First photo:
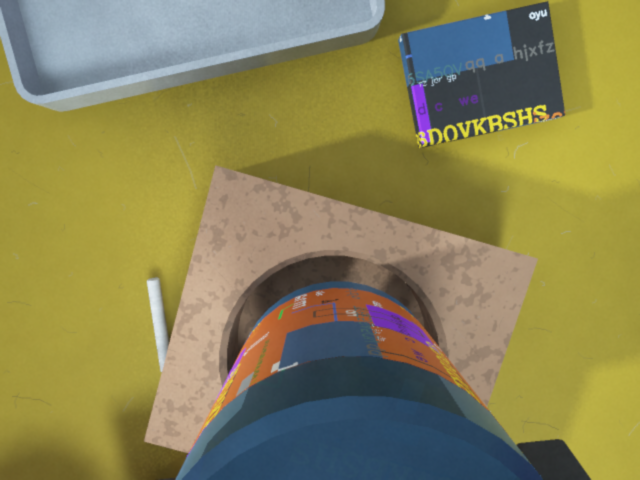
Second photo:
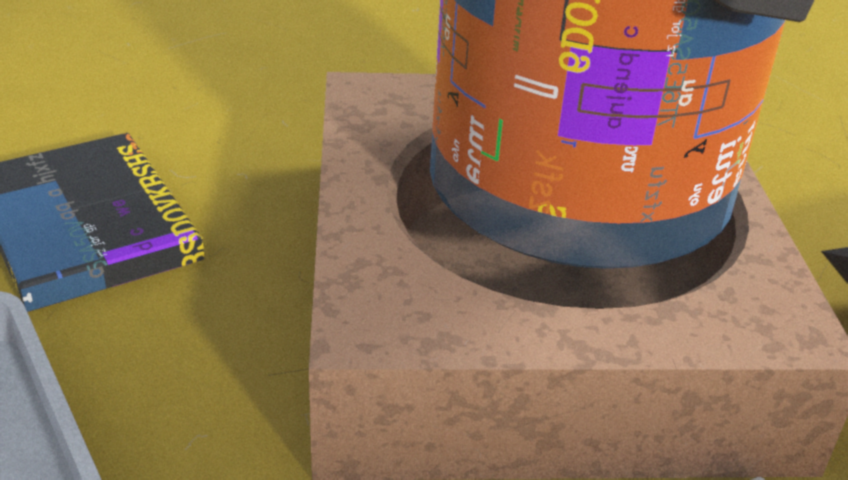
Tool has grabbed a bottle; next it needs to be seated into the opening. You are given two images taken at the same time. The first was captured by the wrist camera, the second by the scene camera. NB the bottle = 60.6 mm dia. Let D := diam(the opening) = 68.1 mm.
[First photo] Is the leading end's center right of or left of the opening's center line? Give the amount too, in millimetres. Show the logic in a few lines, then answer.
Leading end at (337, 375), opening at (333, 363)
Gap along the axis ≈ 1.3 mm
Pushed straight in, it lands at (337, 373)
Its miss has a component of 2.8 px right
Scale that way ≈ 3.18 px/mm
Offset = 2.8 / 3.18 = 0.9 mm
=> right, 0.9 mm

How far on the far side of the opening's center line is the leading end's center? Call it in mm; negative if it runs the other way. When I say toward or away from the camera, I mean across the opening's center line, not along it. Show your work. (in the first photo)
The first photo: leading end at (337, 375), opening at (333, 363)
The second photo: leading end at (579, 182), opening at (565, 193)
Let g be the gap along the axis, d the offset away from the first photo's camera, and s the offset to the right in the first photo
s ≈ 0.9 mm
In the first photo it looks 3.7 mm out along the axis: 0.38 g + 0.92 d - 0.01 s = 3.7
In the second photo it looks 2.6 mm out along the axis: 0.84 g + 0.32 d + 0.44 s = 2.6
Solving: g = 1.3 mm, d = 3.5 mm
=> 3.5

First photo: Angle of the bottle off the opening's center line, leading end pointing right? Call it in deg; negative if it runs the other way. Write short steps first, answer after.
Leading end at (337, 375)
30 mm back along its center line: (342, 428)
If it were straight, that would be at (343, 428)
The difference has a component of 0.5 px left
At about 4.15 px/mm, that's 0.5 / 4.15 = 0.1 mm
Its rear end leans asin(0.1 / 30) = 0° that way
=> 0
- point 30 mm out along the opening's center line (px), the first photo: (338, 412)
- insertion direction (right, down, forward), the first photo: [0.00, -0.10, 0.99]
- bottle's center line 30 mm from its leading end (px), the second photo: (601, 46)
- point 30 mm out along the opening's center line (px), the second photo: (586, 56)
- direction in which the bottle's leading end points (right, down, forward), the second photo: [-0.05, 0.80, 0.59]
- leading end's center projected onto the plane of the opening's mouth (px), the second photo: (578, 187)
